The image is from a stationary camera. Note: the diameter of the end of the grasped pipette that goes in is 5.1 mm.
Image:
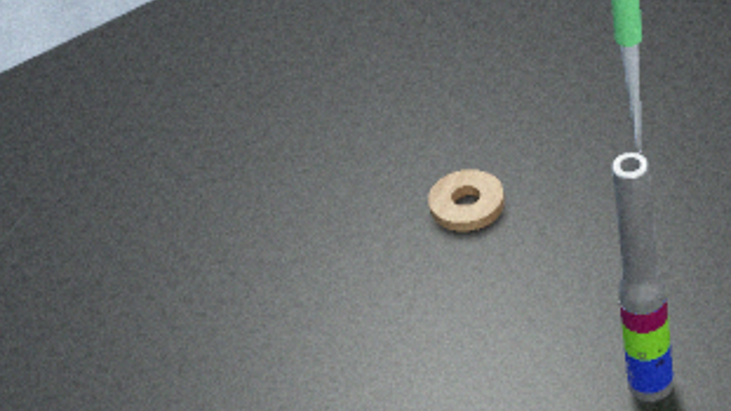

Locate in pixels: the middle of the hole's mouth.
(630, 164)
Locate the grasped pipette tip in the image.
(639, 152)
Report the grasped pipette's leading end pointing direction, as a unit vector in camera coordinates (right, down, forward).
[-0.01, 0.76, 0.65]
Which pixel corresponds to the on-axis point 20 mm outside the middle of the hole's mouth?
(625, 113)
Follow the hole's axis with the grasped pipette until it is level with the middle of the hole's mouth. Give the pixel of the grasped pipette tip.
(641, 182)
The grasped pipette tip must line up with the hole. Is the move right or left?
Left
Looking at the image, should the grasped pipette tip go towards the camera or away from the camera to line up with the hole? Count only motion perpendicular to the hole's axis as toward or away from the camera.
Away
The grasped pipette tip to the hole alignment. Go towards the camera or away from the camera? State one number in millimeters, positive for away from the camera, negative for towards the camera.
7.6
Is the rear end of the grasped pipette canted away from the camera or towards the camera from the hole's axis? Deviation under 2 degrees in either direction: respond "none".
none
